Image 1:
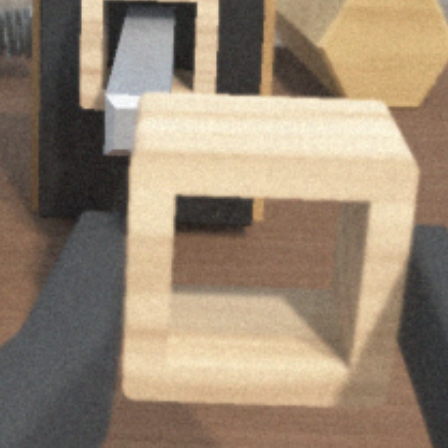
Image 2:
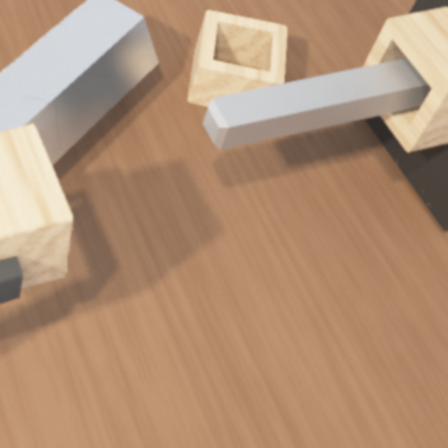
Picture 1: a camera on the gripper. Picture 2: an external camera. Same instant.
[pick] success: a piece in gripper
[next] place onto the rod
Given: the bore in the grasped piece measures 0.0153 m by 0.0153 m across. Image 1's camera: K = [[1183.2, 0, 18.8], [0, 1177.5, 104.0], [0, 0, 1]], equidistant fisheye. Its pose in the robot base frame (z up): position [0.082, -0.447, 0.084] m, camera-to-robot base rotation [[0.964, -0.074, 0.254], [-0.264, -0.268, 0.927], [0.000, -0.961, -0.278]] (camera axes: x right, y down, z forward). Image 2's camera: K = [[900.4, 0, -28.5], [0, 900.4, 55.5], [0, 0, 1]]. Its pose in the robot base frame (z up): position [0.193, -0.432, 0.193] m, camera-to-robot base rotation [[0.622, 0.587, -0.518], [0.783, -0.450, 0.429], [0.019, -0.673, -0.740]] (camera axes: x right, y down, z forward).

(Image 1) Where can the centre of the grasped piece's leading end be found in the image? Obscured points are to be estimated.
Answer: [256, 212]
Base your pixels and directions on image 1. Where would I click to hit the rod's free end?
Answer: [136, 129]
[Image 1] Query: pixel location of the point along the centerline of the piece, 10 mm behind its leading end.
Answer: [262, 259]
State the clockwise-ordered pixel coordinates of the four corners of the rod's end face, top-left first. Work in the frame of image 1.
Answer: [114, 107], [159, 108], [157, 151], [113, 149]
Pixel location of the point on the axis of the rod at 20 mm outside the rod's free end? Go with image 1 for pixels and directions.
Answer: [127, 182]
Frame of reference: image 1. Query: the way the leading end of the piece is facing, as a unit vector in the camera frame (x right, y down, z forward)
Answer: [0.13, -0.31, 0.94]
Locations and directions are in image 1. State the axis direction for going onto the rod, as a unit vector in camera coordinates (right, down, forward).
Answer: [0.14, -0.27, 0.95]
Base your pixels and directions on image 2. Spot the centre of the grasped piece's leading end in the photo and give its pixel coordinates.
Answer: [50, 200]
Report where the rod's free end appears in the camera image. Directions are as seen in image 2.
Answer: [210, 125]
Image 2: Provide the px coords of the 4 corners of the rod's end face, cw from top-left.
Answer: [208, 107], [219, 127], [213, 143], [202, 123]
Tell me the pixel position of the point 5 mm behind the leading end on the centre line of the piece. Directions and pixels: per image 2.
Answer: [25, 206]
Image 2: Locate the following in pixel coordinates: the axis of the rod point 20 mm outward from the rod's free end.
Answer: [124, 144]
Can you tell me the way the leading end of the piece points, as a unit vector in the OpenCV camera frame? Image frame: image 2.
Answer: [0.96, -0.21, 0.17]
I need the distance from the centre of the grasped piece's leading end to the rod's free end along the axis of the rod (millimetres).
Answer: 41.2
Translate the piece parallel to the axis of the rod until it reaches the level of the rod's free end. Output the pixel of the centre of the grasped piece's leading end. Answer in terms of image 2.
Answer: [243, 157]
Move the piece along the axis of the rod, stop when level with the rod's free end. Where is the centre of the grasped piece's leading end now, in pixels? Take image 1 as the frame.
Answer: [239, 92]
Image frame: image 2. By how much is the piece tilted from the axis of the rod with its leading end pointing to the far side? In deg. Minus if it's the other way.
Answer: -1.3
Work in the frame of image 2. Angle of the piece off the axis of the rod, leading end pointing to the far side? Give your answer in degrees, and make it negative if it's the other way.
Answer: -1.3
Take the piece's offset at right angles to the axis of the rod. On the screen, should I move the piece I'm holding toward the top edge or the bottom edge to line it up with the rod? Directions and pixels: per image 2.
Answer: top
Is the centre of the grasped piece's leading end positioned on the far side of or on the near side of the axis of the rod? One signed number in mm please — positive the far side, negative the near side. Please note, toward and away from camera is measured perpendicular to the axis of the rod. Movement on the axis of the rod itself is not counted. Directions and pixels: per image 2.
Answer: -11.3
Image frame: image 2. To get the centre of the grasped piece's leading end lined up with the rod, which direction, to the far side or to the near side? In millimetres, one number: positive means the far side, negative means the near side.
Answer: 11.3
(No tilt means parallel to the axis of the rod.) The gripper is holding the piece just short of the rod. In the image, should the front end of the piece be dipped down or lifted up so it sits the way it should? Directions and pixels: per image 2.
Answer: down
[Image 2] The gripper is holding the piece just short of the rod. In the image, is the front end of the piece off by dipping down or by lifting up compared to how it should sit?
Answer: up
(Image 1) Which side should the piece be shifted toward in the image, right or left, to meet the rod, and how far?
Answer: Left, 12.9 mm
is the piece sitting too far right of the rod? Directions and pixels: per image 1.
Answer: yes
